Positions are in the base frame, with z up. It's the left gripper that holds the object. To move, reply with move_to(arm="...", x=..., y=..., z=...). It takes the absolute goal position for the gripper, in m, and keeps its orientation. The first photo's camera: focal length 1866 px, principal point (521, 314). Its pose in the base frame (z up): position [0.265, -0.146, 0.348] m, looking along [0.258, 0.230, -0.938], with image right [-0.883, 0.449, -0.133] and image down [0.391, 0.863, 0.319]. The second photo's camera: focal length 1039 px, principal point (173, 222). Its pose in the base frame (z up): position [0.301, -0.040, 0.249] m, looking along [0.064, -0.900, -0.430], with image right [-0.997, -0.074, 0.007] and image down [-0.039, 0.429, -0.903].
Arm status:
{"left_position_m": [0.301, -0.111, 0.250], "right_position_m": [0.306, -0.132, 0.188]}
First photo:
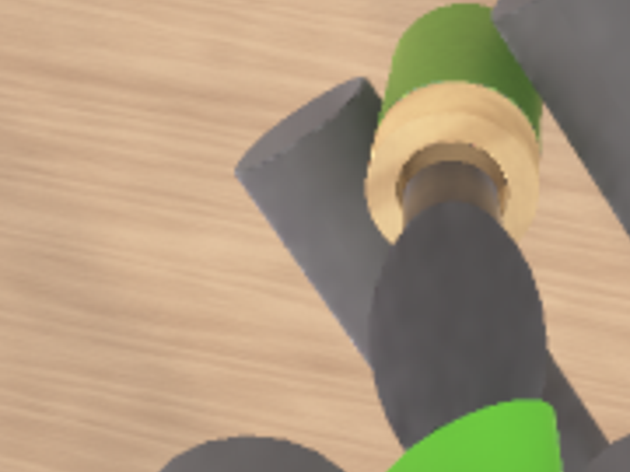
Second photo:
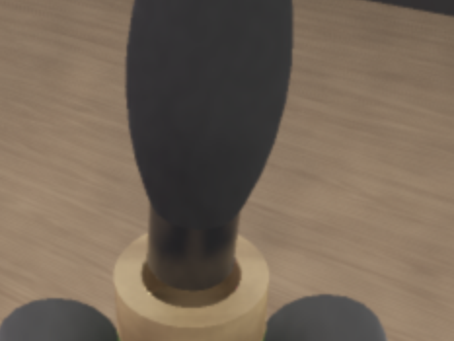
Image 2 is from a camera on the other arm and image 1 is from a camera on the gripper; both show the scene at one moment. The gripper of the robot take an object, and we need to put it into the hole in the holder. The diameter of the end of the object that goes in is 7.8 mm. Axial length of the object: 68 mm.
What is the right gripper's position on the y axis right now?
-0.132
